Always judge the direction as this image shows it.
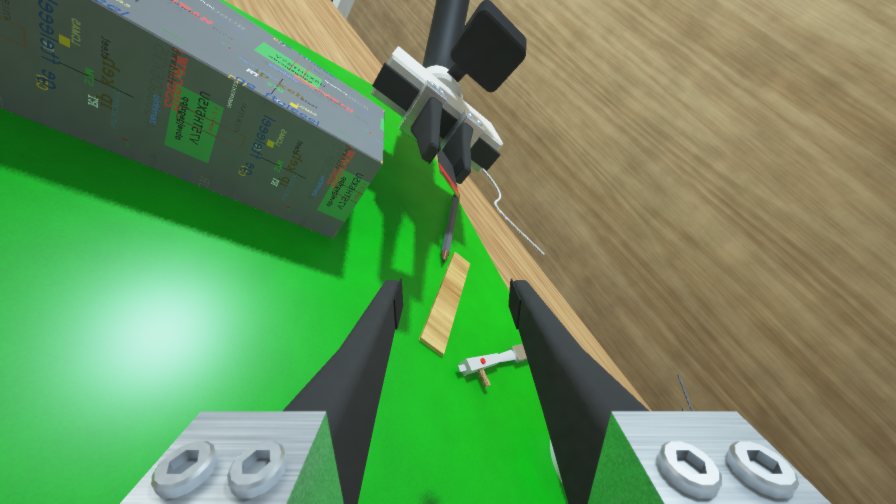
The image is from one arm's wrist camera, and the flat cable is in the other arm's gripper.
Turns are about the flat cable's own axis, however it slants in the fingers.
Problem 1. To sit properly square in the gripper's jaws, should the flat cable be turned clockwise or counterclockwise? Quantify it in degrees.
counterclockwise, 20 degrees
